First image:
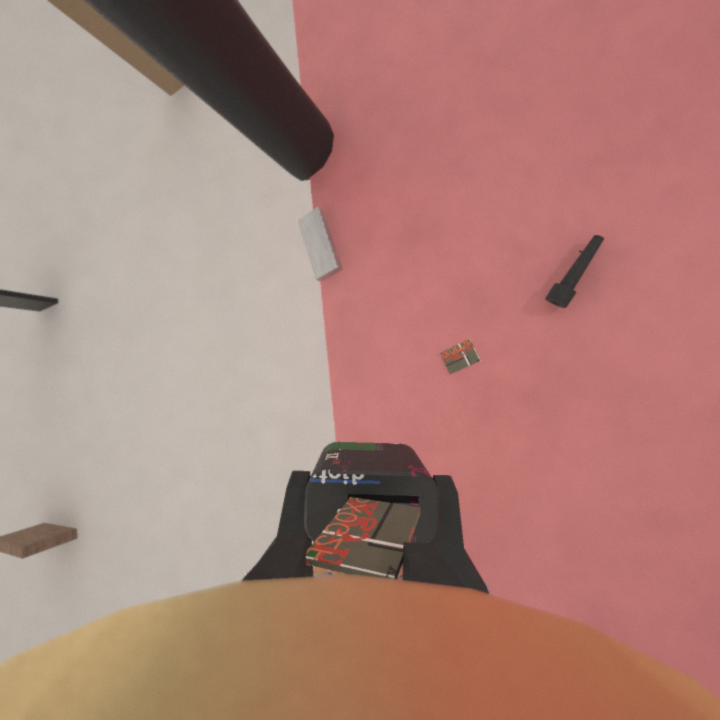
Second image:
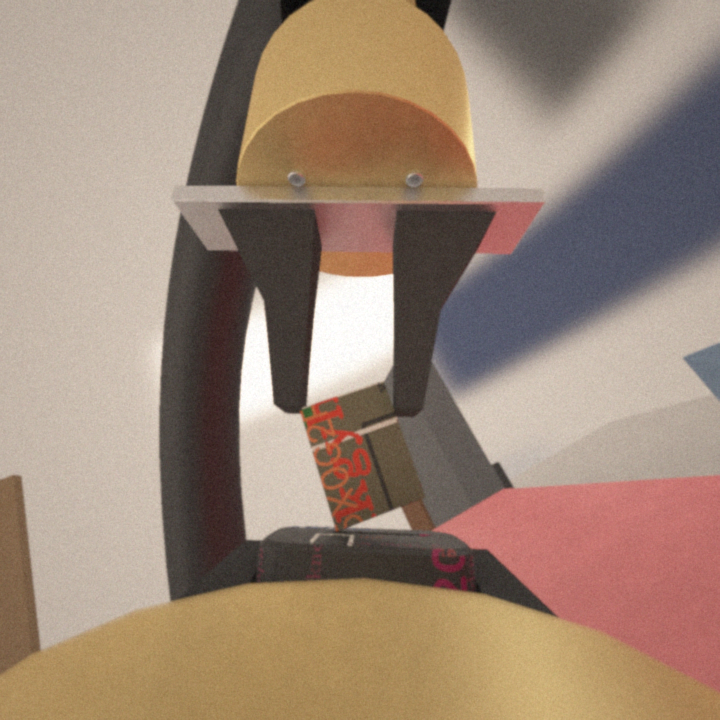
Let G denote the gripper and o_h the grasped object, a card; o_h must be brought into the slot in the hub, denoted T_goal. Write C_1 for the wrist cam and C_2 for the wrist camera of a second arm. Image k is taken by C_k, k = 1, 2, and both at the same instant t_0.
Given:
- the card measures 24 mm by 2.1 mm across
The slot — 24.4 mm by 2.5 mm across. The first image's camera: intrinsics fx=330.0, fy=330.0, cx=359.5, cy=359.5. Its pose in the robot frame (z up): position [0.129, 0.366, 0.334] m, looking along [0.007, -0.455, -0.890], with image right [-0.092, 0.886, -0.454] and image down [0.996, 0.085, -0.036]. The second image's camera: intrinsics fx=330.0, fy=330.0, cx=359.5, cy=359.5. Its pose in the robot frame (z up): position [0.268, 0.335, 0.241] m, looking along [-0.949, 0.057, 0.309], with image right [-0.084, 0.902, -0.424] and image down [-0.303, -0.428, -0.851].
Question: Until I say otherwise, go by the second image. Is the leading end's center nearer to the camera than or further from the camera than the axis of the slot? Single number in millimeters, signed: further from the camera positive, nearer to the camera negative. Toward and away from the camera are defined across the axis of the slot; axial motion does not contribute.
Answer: 0.0
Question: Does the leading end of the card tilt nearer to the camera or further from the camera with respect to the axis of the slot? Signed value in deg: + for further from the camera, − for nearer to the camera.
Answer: 8
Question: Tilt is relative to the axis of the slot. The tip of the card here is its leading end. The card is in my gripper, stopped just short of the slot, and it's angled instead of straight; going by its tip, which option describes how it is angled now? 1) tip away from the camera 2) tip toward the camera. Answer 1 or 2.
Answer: 1
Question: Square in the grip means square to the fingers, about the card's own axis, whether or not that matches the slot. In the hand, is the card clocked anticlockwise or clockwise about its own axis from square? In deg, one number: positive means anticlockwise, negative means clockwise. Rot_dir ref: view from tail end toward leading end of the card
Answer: 5
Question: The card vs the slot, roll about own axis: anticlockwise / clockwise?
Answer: anticlockwise
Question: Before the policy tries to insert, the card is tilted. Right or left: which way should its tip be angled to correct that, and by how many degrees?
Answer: Left, 20 degrees
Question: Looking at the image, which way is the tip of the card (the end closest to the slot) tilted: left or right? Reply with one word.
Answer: right
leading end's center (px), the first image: (384, 504)
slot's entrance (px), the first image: (383, 499)
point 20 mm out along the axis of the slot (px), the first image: (388, 527)
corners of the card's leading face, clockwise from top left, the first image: (350, 496), (420, 506), (420, 513), (351, 502)
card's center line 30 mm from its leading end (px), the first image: (349, 564)
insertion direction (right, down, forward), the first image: [0.00, 0.02, 1.00]
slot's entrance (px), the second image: (381, 533)
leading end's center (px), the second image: (381, 513)
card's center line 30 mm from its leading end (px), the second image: (344, 401)
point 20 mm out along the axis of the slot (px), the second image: (382, 450)
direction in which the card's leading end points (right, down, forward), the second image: [0.33, 0.92, -0.21]
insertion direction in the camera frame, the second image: [-0.03, 0.94, -0.33]
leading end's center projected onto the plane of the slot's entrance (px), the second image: (381, 533)
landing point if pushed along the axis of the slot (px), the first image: (383, 499)
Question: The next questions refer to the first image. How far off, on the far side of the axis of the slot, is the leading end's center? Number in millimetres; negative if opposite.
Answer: 0.0
